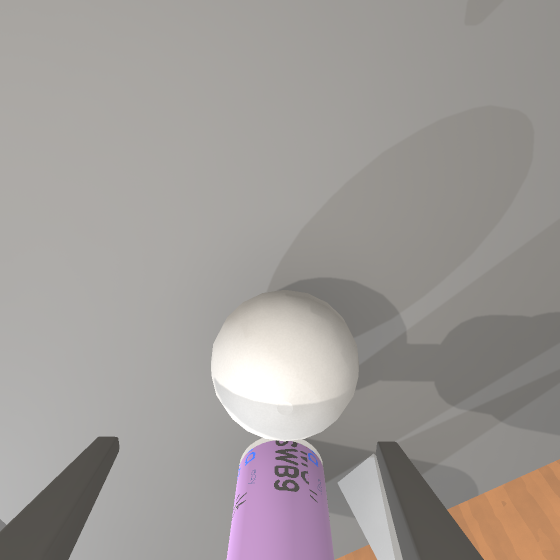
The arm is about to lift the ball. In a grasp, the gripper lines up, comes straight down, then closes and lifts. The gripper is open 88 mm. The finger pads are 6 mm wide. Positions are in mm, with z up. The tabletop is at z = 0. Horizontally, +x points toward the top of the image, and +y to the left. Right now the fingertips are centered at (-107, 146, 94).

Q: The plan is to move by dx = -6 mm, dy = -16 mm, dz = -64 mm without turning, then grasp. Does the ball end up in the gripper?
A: Yes.

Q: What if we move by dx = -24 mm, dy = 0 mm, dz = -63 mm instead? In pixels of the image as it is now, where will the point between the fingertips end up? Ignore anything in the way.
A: (259, 396)

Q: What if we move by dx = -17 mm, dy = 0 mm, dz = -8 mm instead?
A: (250, 466)
